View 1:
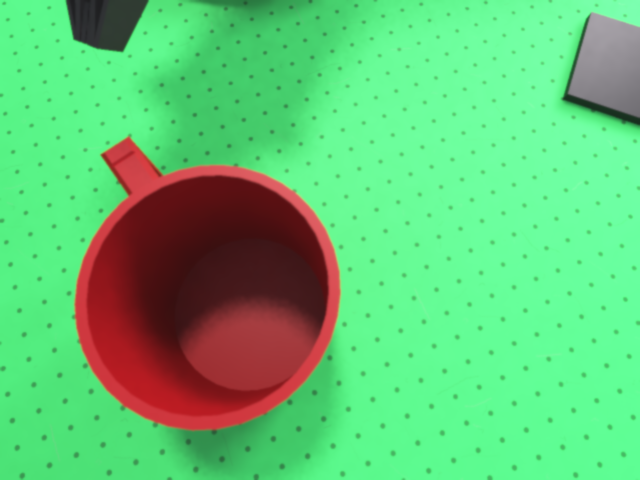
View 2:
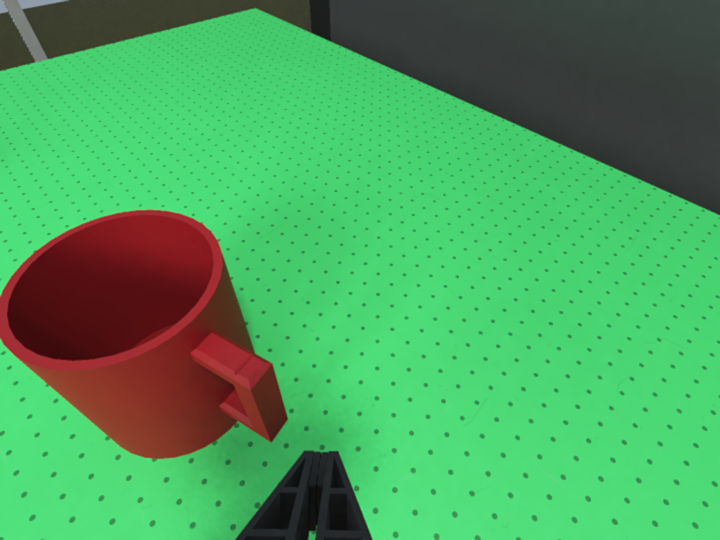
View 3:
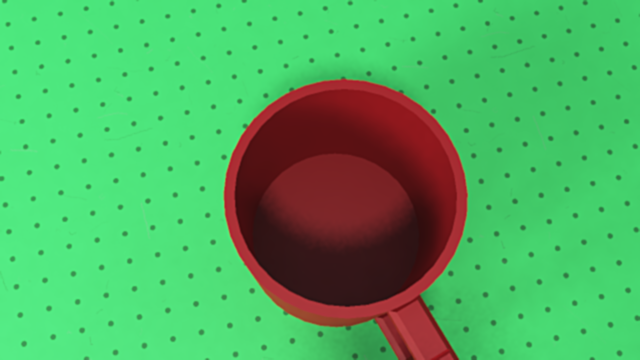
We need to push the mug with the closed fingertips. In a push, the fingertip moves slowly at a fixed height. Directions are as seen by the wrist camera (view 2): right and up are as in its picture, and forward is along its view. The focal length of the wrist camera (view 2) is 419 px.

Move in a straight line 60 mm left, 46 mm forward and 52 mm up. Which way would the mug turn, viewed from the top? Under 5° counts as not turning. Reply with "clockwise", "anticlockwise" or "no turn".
anticlockwise
